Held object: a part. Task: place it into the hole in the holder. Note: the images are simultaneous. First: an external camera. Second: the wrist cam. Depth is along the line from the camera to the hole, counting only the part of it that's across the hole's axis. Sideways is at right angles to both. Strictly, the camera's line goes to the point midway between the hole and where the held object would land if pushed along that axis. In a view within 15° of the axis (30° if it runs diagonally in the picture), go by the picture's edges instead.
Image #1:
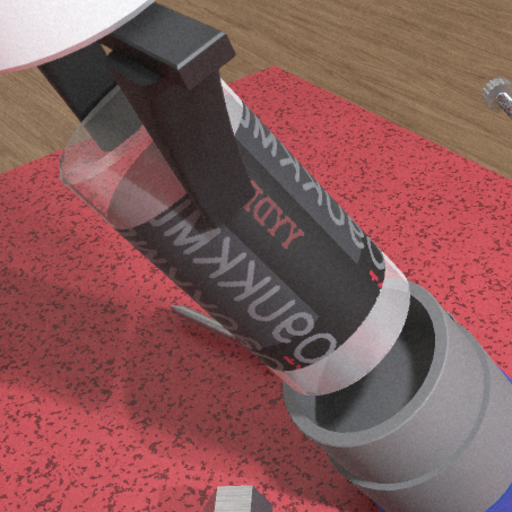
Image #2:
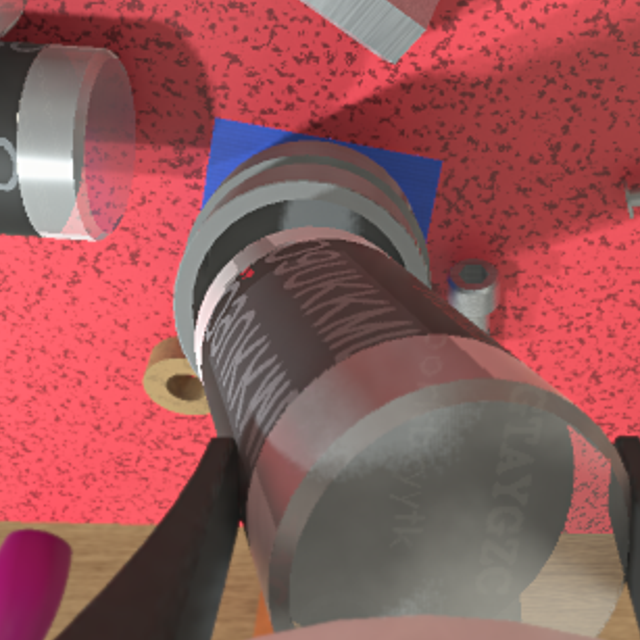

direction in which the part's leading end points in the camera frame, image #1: [0.61, 0.66, 0.44]
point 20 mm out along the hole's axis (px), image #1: [329, 323]

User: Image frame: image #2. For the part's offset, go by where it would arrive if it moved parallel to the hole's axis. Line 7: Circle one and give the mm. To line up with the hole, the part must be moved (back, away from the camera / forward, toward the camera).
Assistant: Forward, toward the camera, 3 mm

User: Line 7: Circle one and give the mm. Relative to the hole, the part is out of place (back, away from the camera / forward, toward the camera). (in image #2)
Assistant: Back, away from the camera, 3 mm
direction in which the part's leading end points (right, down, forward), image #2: [-0.29, -0.23, 0.93]
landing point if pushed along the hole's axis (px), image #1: [365, 348]
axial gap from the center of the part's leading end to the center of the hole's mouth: 11 mm
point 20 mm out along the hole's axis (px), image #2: [300, 335]

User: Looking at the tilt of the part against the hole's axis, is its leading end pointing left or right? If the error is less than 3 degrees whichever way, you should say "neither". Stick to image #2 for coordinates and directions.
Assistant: left

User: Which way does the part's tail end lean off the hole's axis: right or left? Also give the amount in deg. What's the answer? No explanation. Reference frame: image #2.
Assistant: right, 13 degrees
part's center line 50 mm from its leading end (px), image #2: [369, 426]
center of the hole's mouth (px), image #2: [304, 308]
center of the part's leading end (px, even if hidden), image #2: [307, 334]
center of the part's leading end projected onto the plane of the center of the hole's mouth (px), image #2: [309, 319]
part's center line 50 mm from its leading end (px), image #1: [238, 222]
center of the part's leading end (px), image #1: [348, 330]
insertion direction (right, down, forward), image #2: [-0.07, -0.23, 0.97]
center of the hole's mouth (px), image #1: [361, 356]

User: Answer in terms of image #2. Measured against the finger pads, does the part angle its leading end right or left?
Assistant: left

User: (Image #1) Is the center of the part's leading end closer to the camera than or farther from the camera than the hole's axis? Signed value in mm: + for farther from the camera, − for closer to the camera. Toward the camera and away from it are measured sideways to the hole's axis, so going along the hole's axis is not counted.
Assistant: 1

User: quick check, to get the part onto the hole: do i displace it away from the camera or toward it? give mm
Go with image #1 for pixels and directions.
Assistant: toward the camera, 1 mm
